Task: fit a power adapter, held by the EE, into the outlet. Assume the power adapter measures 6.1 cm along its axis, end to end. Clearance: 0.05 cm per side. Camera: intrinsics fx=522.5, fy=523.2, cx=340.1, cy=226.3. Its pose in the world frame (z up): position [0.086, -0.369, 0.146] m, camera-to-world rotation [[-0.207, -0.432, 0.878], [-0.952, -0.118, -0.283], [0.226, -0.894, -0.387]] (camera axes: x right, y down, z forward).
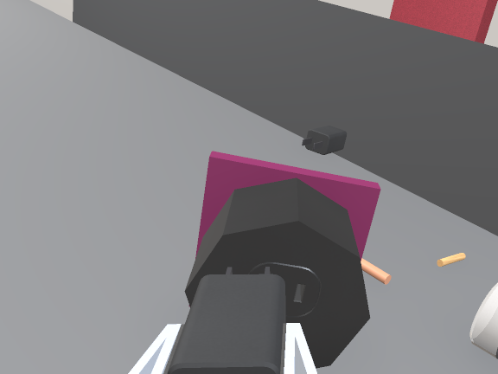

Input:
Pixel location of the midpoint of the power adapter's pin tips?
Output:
(249, 274)

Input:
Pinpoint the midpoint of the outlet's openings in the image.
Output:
(282, 290)

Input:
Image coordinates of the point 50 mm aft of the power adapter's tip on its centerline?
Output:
(231, 371)

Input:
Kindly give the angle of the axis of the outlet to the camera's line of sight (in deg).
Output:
31 degrees

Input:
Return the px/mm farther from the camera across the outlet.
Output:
2.3

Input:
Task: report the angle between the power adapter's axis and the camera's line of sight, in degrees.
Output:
30 degrees

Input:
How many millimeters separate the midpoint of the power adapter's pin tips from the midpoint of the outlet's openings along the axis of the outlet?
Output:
11 mm

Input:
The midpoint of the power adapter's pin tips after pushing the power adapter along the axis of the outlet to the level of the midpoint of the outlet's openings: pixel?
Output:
(251, 259)

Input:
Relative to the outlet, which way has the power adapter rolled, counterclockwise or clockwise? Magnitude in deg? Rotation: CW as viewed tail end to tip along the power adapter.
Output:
counterclockwise, 11 degrees

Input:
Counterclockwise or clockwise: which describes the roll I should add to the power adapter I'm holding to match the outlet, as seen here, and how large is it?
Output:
Clockwise, 11°.

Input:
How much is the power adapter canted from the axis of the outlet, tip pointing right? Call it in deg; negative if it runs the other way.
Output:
1

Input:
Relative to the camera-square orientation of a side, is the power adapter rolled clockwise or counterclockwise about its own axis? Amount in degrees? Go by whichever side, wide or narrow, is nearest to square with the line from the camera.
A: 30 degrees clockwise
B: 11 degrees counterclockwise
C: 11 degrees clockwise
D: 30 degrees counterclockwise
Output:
B

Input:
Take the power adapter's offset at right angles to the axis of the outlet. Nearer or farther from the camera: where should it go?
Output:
farther

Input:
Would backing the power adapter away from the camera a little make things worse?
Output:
No

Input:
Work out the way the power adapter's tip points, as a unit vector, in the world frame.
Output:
[0.99, -0.15, 0.00]

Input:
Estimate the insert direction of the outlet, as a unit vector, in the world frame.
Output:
[0.99, -0.12, 0.00]

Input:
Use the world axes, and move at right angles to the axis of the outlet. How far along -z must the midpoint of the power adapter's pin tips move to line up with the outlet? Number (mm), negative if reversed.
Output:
11

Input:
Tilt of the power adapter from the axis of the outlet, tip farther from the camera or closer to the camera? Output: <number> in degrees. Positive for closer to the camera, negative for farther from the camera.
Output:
0

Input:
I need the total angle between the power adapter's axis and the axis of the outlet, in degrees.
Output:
1 degree
